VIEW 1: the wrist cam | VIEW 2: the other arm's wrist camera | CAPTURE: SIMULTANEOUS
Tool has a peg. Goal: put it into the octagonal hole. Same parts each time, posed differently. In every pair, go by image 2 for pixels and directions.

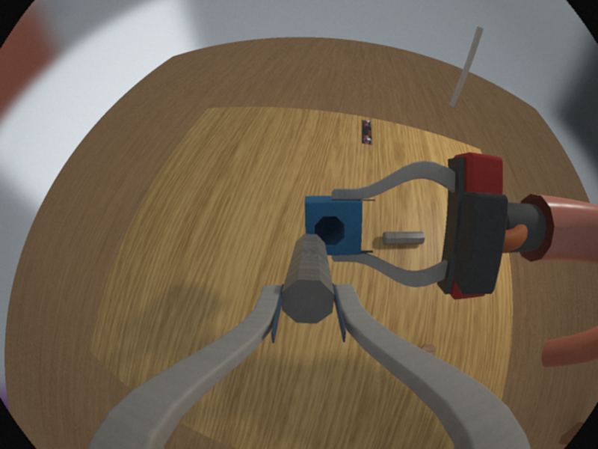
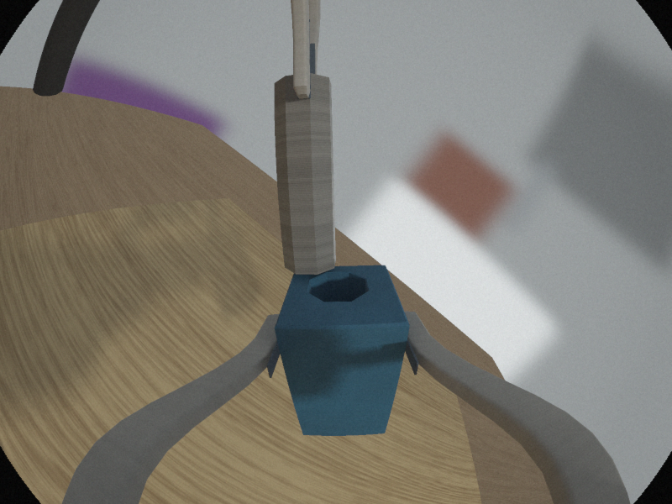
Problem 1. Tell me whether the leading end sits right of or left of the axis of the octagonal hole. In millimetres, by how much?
Left, 10 mm
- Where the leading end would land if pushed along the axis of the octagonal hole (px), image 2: (311, 268)
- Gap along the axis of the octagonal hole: 2 mm

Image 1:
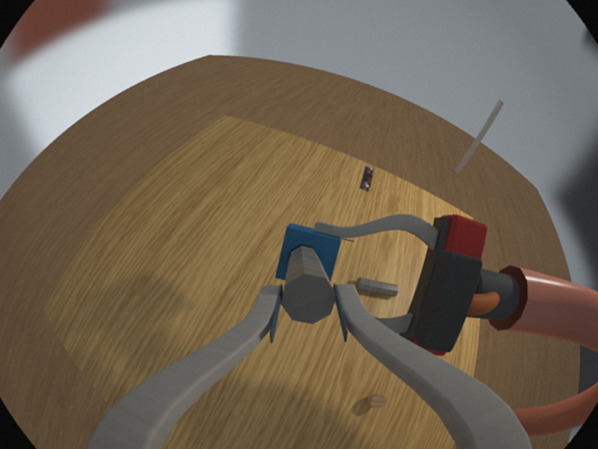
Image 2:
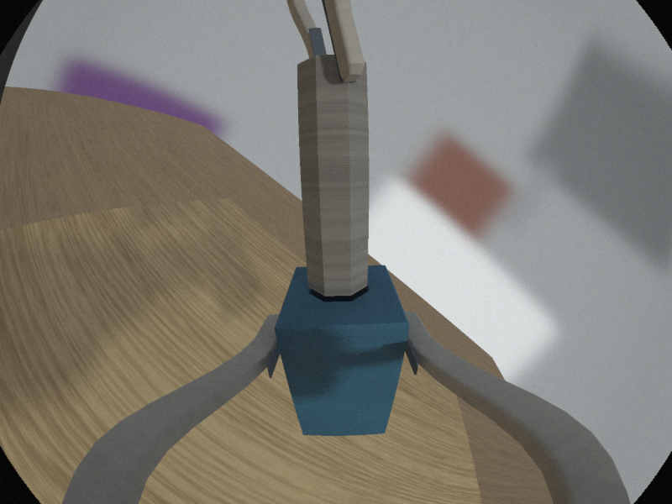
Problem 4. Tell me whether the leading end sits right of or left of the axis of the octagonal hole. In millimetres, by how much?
0 mm
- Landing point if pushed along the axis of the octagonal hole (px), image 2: (338, 285)
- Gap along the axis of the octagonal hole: 2 mm

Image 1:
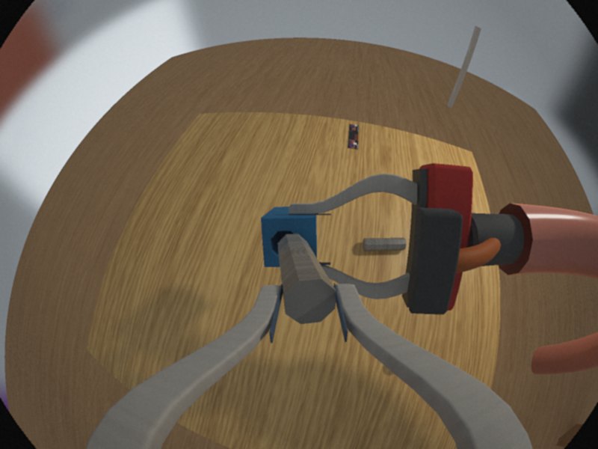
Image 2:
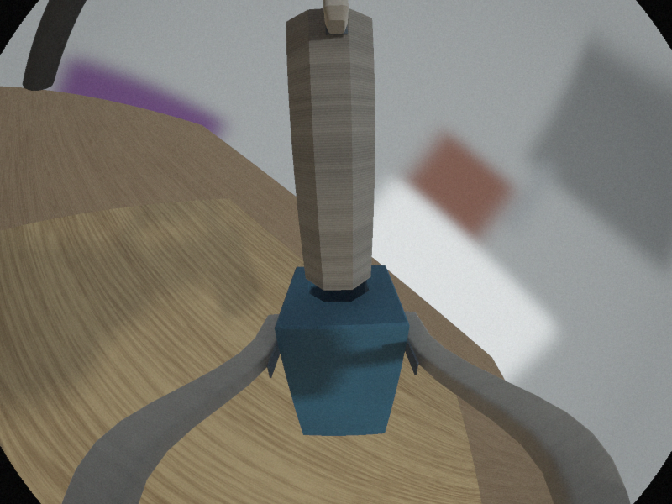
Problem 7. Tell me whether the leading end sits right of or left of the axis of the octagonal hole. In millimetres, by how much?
0 mm
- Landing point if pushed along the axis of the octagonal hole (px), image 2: (338, 294)
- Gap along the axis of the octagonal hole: 9 mm

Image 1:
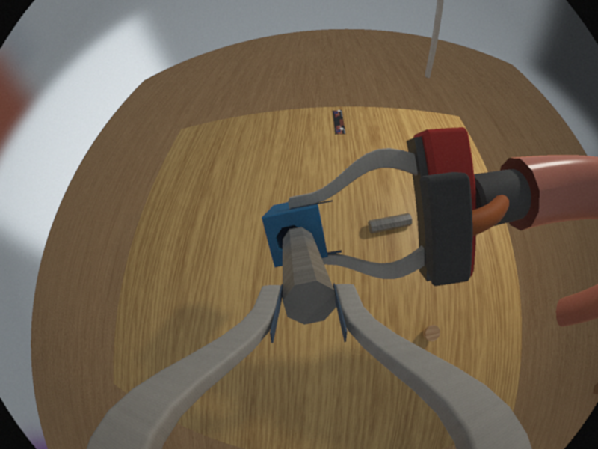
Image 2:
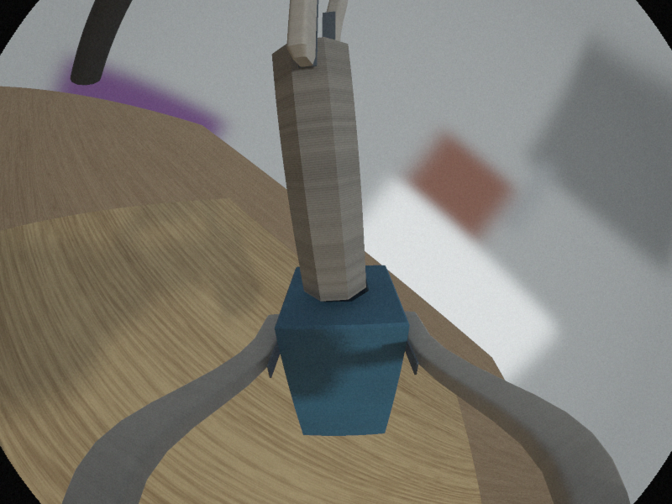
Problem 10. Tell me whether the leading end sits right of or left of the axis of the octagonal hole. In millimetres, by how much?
Left, 1 mm
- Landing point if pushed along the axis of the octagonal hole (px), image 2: (335, 292)
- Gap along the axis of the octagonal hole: 4 mm

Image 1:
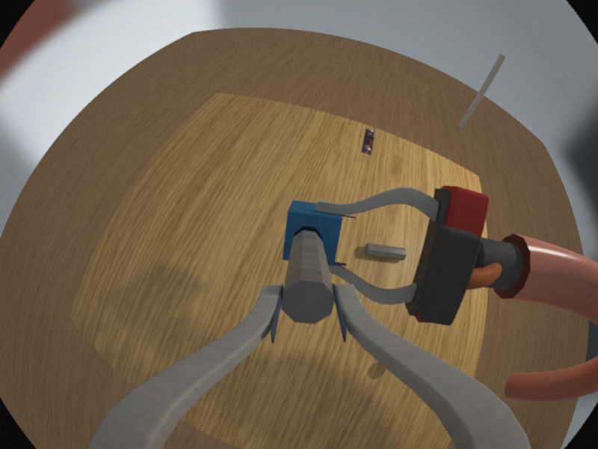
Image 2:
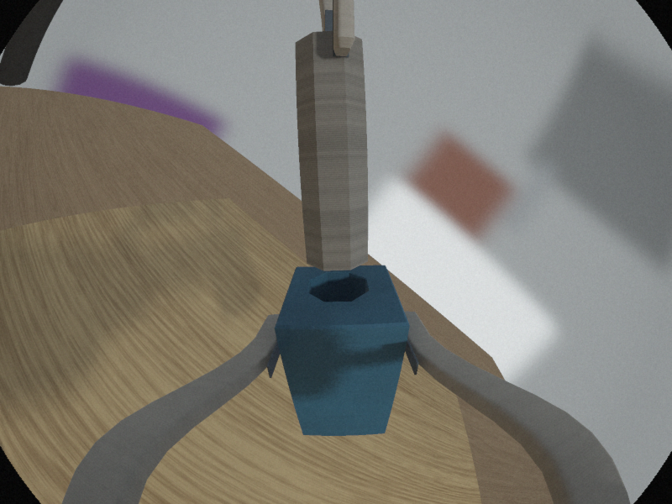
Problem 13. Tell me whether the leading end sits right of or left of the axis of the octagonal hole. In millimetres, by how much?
0 mm
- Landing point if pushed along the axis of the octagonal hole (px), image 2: (338, 284)
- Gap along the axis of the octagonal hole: 10 mm

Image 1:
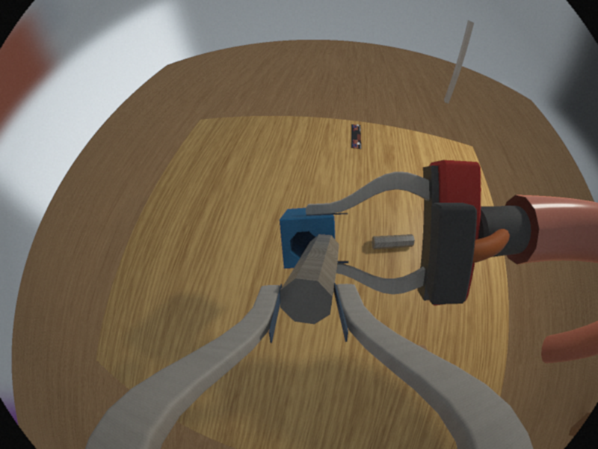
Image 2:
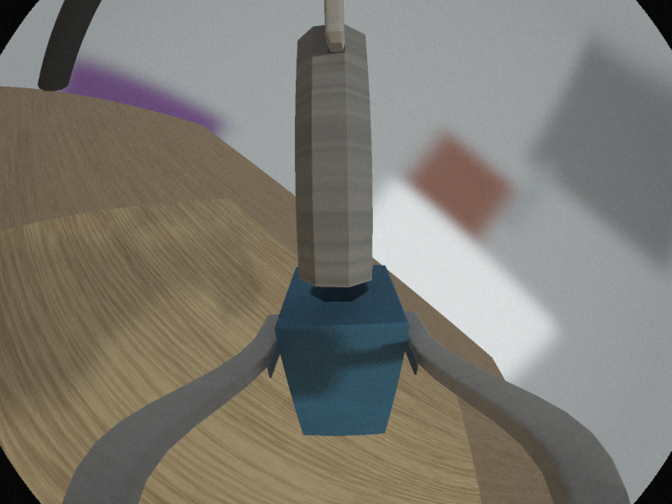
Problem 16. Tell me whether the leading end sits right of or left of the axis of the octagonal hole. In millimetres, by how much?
0 mm
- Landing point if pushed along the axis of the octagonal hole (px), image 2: (337, 307)
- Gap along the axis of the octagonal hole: 11 mm
